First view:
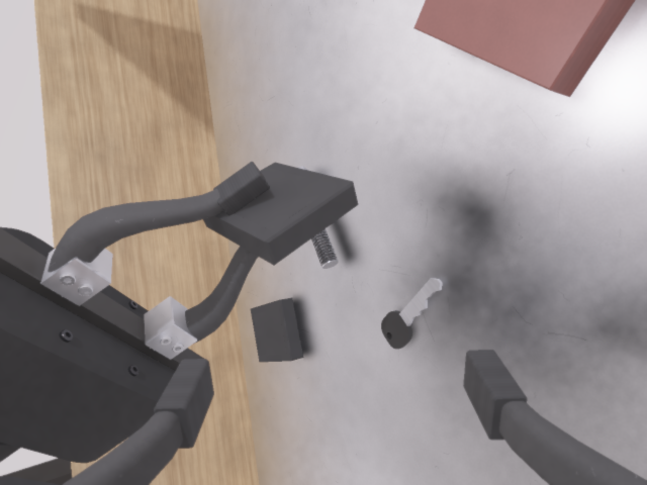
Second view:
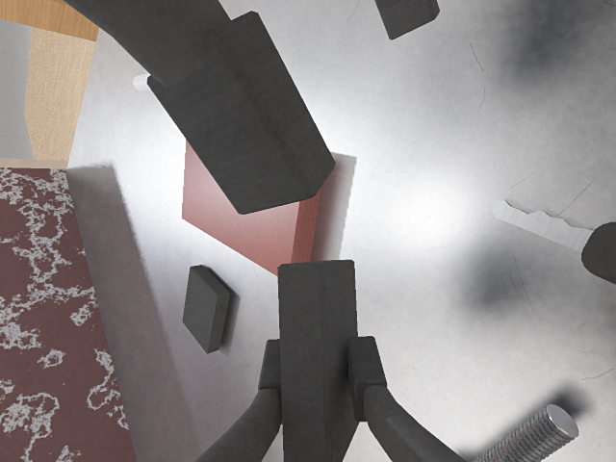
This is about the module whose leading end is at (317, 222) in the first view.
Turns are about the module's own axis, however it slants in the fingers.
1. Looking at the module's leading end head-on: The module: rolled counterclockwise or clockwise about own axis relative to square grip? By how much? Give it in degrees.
clockwise, 17°
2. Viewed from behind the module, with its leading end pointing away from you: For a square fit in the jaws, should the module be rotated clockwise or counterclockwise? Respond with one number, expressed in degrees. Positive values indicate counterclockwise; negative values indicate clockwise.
-17
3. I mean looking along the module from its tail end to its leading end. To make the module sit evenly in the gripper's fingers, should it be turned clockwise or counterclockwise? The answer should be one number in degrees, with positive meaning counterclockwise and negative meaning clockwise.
-17
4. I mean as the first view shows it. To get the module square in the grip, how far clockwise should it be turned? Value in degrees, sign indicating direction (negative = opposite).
-17
